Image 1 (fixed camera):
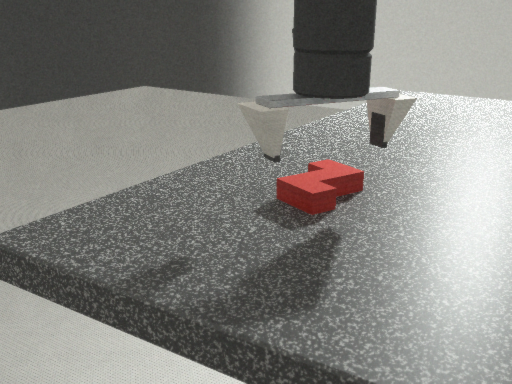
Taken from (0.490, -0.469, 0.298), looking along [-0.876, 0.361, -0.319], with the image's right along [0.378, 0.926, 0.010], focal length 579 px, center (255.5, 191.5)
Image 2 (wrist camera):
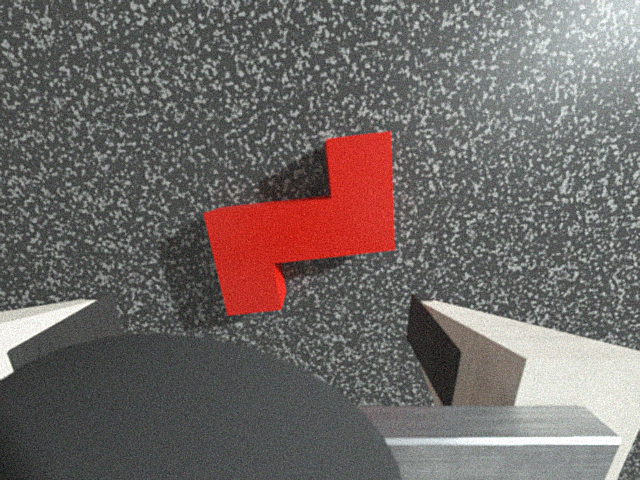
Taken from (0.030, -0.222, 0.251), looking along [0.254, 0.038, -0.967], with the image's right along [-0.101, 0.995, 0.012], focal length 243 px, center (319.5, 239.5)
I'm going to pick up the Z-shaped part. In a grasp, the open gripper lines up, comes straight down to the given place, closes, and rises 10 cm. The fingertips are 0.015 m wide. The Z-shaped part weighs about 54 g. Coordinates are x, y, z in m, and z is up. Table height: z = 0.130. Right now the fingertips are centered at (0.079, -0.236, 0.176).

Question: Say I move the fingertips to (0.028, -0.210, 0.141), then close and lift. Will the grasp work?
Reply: Yes

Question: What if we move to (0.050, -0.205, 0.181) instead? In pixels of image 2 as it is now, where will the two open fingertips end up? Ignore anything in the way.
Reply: (203, 247) and (531, 249)

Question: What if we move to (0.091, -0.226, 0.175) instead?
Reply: (153, 345) and (426, 345)
